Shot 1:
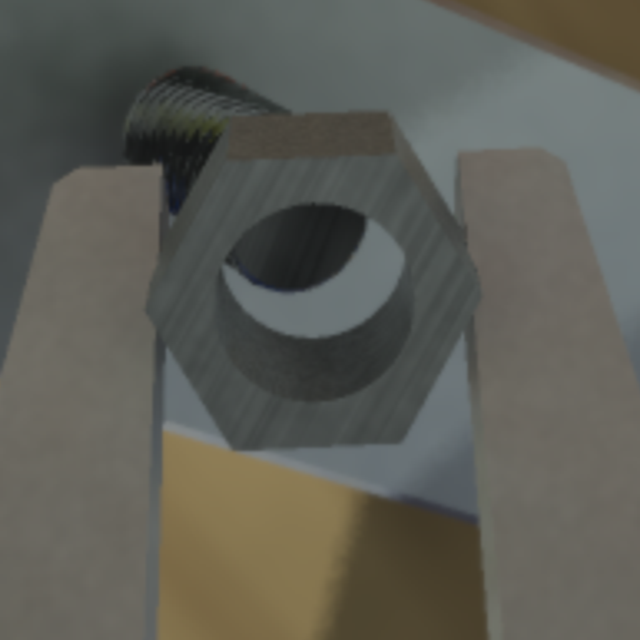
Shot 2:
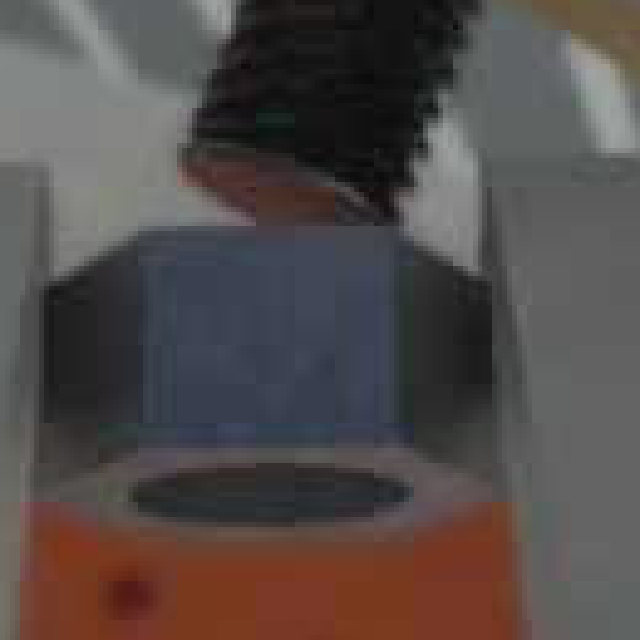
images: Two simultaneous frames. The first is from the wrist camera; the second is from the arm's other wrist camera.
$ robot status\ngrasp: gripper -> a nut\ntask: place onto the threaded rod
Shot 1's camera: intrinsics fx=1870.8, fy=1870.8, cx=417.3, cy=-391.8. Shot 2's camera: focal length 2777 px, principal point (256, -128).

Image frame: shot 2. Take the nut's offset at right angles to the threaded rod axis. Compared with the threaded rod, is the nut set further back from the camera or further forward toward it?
Further forward

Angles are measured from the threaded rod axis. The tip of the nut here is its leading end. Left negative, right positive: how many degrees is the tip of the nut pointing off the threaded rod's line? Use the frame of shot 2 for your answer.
-21°

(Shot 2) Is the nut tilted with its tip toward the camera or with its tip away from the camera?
It's tilted 5° with its tip away from the camera.
